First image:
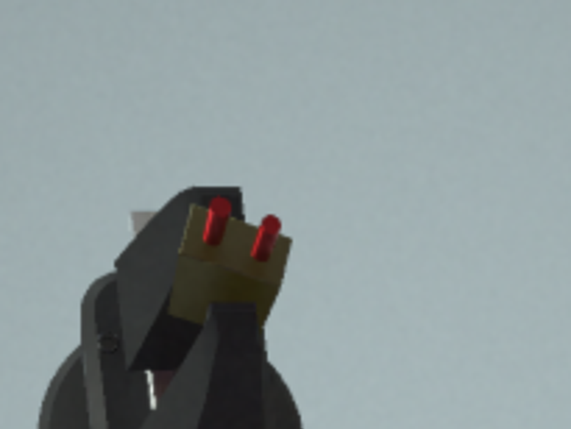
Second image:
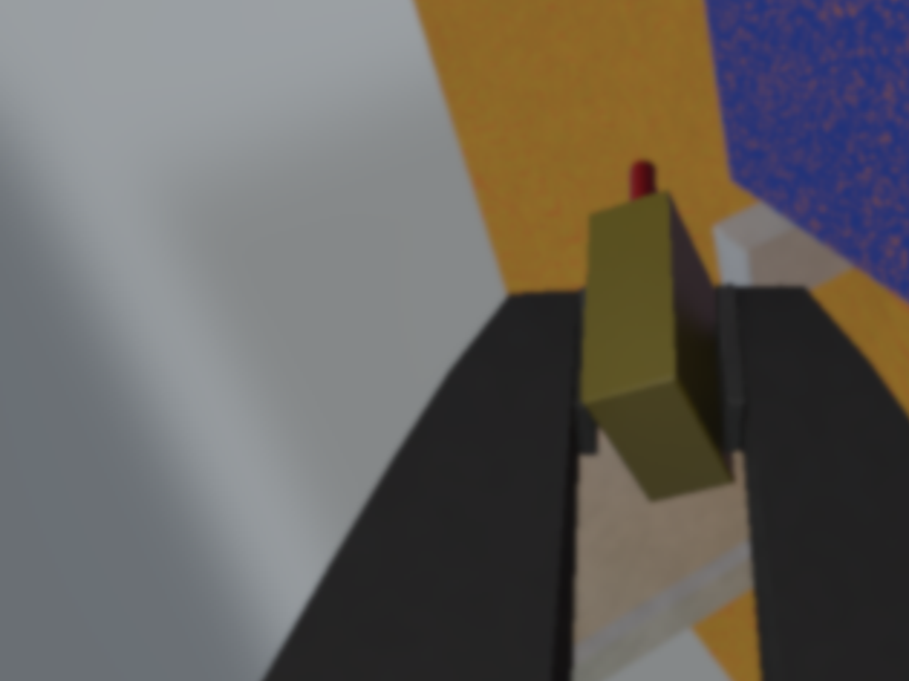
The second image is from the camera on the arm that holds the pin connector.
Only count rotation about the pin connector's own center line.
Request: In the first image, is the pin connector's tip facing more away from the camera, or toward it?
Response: toward
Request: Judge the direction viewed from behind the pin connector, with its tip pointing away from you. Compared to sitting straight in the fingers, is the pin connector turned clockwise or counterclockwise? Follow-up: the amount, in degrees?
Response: counterclockwise, 20 degrees
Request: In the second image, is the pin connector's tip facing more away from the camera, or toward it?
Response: away
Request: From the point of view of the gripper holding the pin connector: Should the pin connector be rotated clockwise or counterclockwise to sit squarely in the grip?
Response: clockwise
